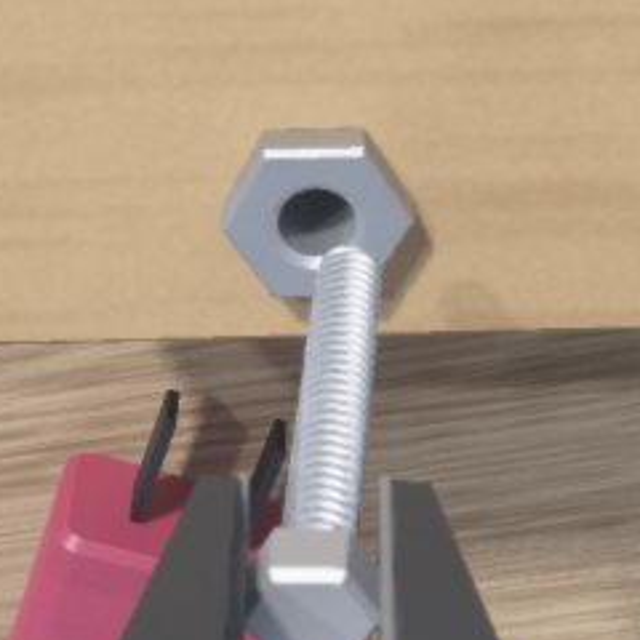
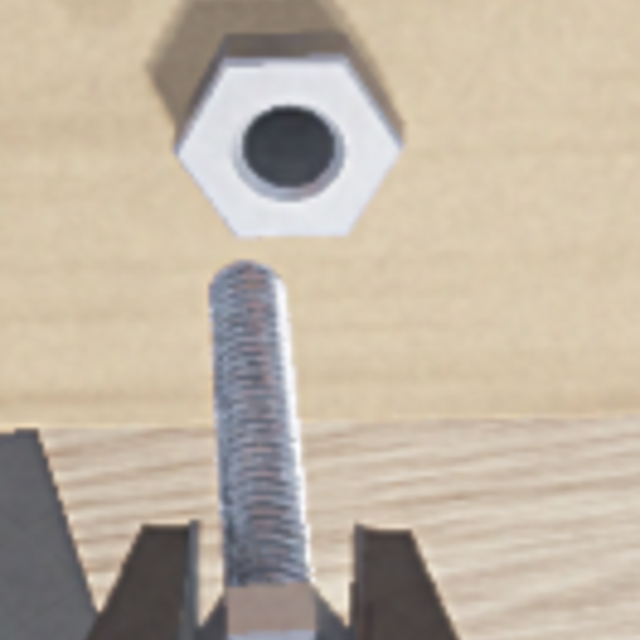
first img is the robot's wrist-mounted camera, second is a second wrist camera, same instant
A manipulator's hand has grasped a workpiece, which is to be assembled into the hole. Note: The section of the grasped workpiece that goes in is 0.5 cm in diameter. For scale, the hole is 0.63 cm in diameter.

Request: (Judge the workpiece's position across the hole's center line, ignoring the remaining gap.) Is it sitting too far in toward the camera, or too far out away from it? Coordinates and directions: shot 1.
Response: Too far in toward the camera
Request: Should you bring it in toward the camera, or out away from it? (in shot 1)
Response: Out away from it
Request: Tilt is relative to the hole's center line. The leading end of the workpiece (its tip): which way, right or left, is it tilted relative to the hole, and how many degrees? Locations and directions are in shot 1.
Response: Right, 4°
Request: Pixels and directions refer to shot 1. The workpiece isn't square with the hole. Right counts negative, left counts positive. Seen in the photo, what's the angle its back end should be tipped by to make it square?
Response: -4°
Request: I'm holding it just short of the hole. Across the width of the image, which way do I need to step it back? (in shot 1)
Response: To the left.
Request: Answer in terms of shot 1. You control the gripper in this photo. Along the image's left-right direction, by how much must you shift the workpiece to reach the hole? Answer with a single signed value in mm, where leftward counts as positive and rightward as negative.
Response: +2.6 mm
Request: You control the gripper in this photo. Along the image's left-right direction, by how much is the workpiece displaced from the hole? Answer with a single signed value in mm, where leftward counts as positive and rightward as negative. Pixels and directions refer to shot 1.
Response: -2.6 mm
